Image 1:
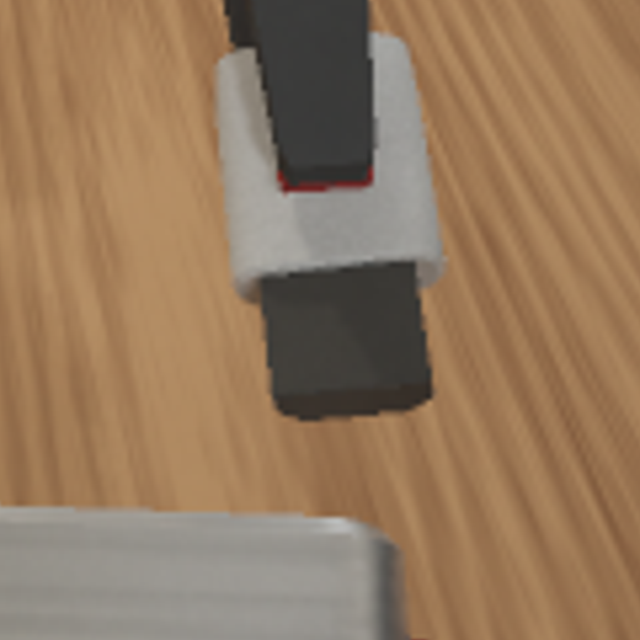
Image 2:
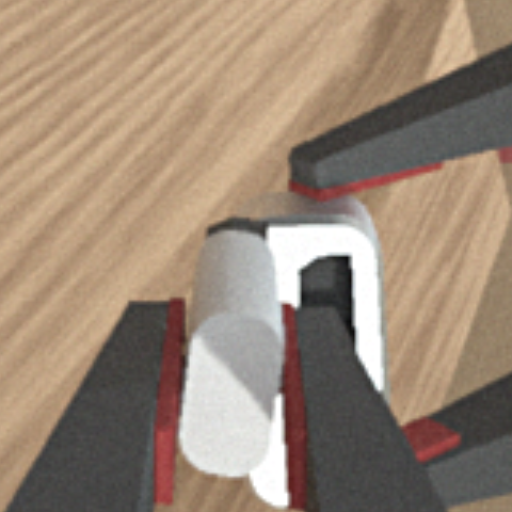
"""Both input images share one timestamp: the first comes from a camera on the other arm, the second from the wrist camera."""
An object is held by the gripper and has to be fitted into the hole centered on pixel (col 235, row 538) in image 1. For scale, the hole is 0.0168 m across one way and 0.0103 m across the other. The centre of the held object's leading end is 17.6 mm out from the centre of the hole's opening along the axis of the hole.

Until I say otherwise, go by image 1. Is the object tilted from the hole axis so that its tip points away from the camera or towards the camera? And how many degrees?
0°
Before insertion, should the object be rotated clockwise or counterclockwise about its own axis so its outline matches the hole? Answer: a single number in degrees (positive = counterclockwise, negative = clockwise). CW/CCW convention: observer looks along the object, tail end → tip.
10
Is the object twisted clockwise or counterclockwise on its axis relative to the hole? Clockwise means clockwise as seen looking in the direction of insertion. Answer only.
clockwise
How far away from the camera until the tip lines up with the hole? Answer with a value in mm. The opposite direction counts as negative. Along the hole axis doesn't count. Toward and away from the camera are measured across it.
-17.4
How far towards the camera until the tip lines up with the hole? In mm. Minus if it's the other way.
17.4
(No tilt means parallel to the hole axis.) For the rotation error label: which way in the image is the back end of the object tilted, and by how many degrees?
Left, 5°
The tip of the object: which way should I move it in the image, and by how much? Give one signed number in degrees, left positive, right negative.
5°
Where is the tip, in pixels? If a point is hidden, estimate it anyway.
(354, 403)
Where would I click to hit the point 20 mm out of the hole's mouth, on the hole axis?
(233, 323)
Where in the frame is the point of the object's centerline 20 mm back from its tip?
(331, 219)
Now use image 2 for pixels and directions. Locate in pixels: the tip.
(232, 264)
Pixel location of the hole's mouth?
(327, 301)
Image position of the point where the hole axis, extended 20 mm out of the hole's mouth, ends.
(337, 350)
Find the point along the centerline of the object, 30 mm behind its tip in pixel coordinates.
(231, 360)
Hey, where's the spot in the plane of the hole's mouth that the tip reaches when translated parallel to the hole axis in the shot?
(232, 228)
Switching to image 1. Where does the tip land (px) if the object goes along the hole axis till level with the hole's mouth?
(363, 583)
